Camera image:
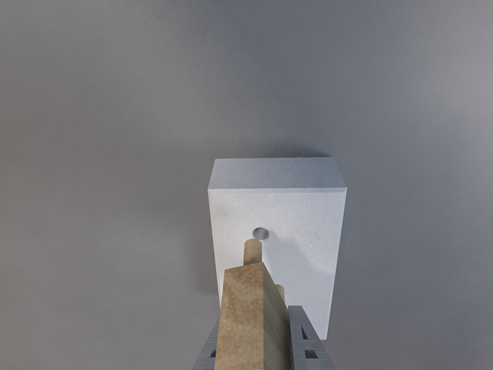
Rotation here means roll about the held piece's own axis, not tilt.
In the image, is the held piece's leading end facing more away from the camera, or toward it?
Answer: away
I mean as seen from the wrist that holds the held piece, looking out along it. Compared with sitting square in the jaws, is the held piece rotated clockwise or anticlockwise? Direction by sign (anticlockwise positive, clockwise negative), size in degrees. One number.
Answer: 18
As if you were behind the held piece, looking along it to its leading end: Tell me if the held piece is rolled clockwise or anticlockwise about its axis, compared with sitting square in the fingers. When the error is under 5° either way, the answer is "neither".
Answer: anticlockwise
